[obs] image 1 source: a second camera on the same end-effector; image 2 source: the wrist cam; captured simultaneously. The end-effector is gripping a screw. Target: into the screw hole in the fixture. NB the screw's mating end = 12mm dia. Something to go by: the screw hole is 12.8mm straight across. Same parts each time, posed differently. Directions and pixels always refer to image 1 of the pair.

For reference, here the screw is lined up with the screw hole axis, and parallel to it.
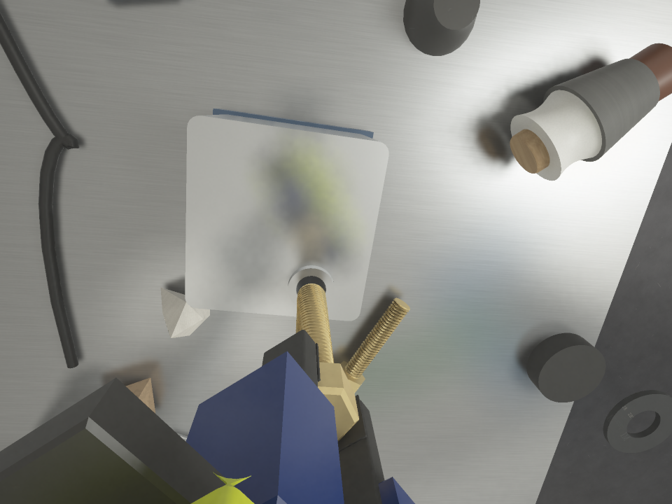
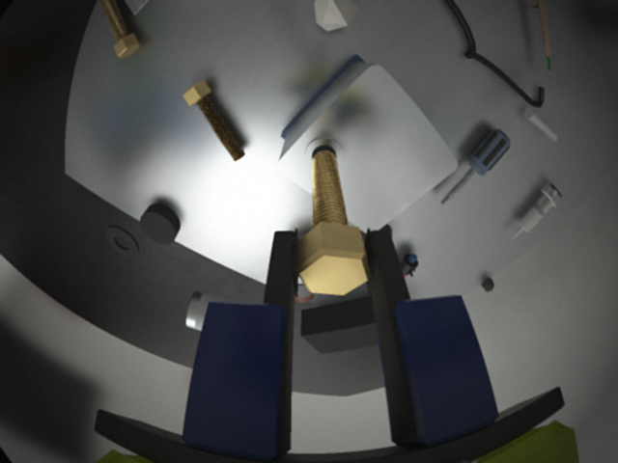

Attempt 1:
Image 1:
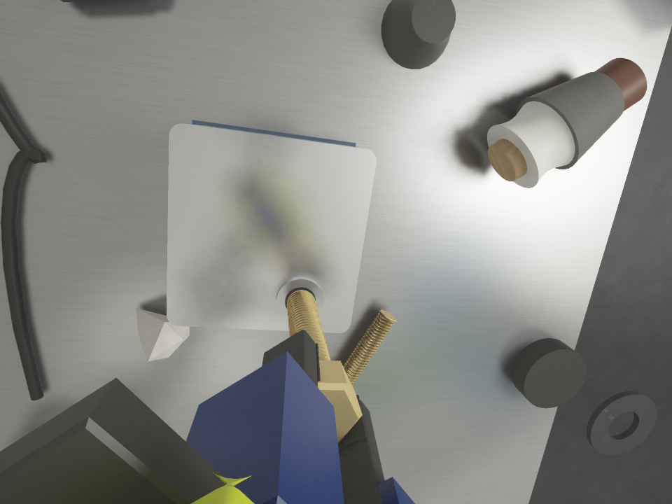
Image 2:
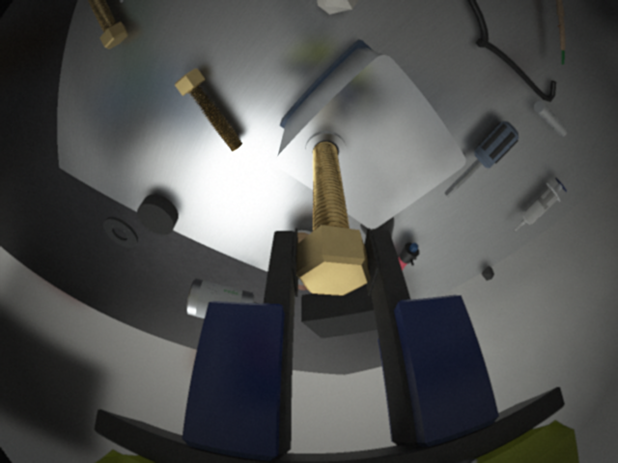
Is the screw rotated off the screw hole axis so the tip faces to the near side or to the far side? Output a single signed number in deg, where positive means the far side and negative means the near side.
0

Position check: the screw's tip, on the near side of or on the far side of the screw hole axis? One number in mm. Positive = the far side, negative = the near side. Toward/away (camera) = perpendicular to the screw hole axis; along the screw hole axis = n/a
0.4

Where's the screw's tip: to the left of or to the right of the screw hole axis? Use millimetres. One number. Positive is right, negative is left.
0.2

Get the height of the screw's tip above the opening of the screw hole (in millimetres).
0.2 mm

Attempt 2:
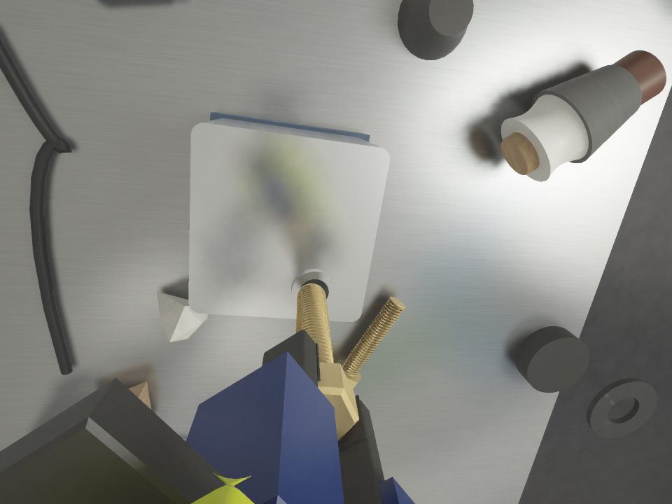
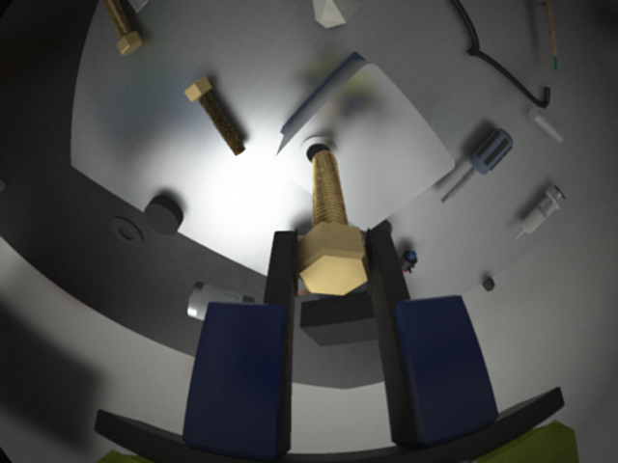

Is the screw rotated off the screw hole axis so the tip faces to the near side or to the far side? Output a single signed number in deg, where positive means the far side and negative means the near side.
1

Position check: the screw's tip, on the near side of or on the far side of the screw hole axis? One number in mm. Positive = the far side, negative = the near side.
-2.8

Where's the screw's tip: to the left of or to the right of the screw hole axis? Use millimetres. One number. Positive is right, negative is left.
-1.4

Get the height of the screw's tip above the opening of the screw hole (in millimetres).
8.1 mm

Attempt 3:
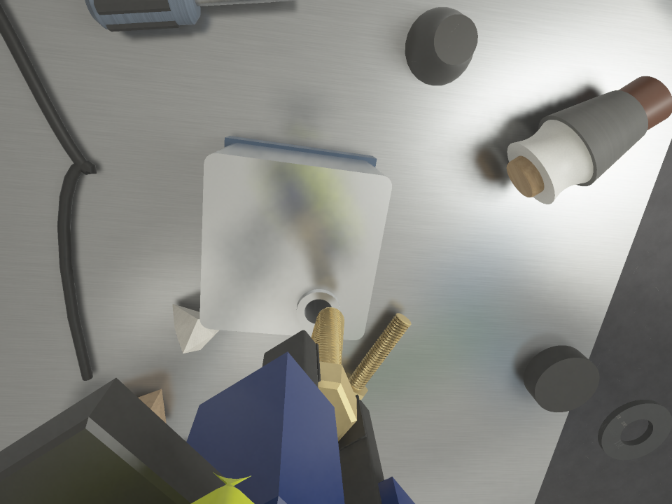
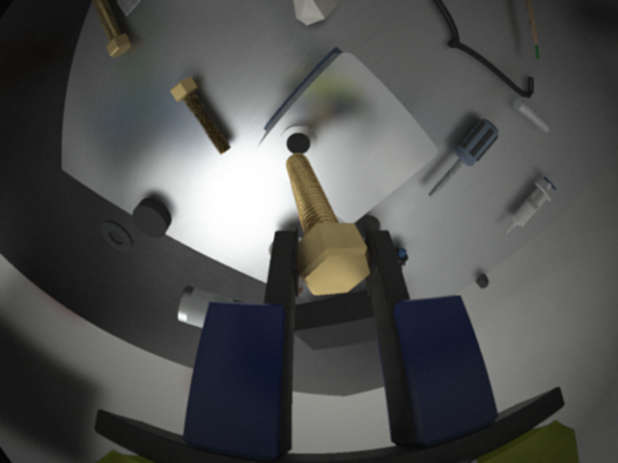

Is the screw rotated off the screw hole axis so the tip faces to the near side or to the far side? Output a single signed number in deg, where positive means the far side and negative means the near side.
11

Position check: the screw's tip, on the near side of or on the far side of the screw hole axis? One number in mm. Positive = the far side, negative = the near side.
-2.5

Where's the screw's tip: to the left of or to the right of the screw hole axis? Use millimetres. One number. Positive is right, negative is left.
4.8

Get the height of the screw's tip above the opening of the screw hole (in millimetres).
12.8 mm

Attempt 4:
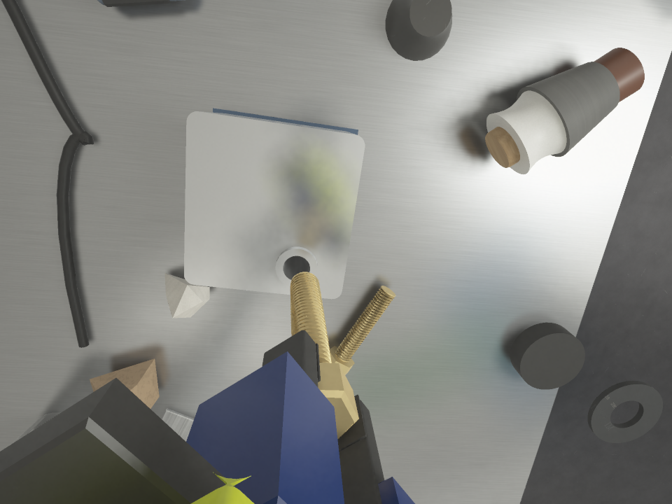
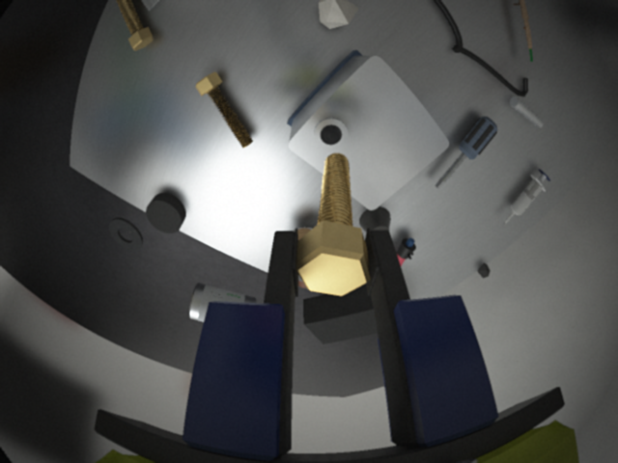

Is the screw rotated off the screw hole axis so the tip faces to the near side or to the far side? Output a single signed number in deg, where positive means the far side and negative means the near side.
-6

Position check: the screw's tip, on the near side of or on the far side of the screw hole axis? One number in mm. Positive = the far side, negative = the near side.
-4.0

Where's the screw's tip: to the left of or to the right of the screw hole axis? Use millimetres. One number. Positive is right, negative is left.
4.1

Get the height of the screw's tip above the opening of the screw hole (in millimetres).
26.8 mm
